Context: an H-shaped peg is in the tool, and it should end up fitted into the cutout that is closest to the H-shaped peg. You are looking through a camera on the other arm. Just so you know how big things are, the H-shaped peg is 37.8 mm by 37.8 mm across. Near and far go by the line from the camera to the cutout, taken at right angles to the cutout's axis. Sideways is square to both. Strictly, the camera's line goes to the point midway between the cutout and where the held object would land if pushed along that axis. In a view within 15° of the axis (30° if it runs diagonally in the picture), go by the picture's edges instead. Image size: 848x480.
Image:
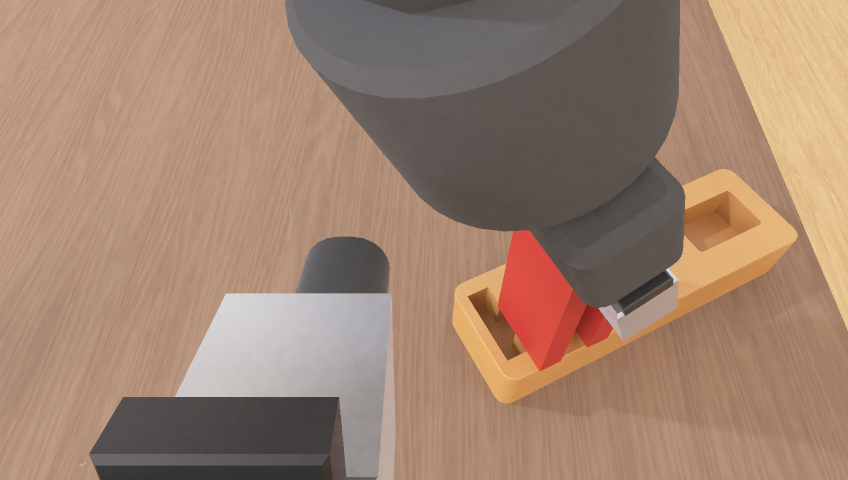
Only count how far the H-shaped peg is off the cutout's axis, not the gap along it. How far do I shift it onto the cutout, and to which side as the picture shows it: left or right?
15 mm to the left
